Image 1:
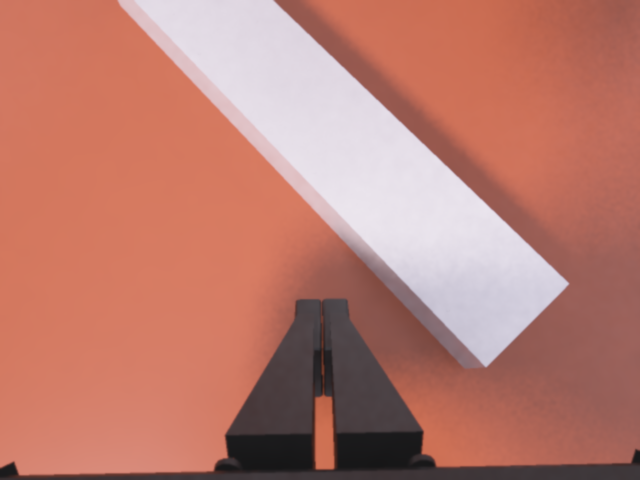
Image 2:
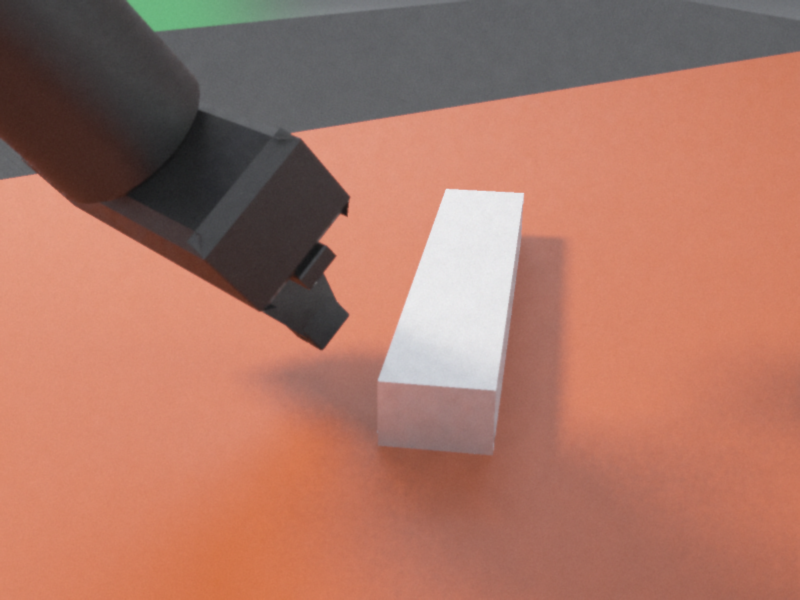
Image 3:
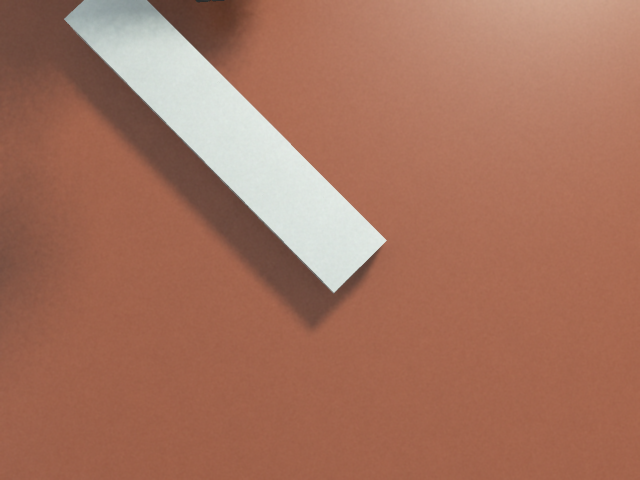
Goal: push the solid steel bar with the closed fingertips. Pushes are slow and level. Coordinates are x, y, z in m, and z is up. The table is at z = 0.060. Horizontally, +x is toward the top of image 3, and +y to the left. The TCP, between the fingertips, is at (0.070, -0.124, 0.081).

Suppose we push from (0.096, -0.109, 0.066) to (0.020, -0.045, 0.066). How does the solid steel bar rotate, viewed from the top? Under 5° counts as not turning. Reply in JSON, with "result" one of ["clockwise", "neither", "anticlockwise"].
{"result": "anticlockwise"}
